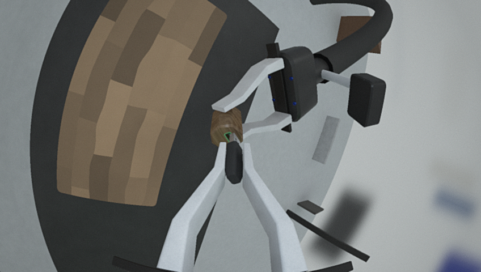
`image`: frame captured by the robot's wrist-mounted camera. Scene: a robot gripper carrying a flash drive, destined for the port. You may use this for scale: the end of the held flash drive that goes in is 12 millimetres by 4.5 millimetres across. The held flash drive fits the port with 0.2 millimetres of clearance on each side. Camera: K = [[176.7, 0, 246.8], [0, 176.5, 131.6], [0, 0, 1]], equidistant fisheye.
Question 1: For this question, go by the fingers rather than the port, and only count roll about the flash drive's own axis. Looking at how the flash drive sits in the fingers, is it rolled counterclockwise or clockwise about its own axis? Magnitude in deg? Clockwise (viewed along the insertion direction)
Counterclockwise, 28 degrees
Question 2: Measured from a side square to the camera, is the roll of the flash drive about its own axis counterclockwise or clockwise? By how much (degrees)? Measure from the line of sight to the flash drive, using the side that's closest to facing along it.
Counterclockwise, 28 degrees
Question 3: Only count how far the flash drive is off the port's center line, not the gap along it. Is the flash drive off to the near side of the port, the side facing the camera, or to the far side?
near
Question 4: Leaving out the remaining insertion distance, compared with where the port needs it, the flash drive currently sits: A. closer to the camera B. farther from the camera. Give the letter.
A
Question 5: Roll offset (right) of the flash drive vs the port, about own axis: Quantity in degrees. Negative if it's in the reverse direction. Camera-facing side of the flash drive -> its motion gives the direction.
-1
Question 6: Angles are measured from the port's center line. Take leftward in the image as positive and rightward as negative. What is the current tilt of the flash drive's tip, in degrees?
-3°
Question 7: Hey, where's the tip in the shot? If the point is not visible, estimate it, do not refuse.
(235, 138)
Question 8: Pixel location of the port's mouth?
(230, 138)
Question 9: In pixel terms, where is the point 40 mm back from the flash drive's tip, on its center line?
(233, 173)
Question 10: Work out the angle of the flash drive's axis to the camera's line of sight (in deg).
39 degrees
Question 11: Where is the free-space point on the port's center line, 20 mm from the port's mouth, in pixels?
(230, 154)
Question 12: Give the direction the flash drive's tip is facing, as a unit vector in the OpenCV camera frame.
[-0.03, -0.61, 0.79]
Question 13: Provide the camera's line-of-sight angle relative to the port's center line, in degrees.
41 degrees
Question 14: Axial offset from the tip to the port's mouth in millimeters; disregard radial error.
3 mm
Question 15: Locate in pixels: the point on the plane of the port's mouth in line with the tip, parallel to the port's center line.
(234, 135)
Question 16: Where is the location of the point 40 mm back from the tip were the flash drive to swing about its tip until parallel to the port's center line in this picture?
(237, 174)
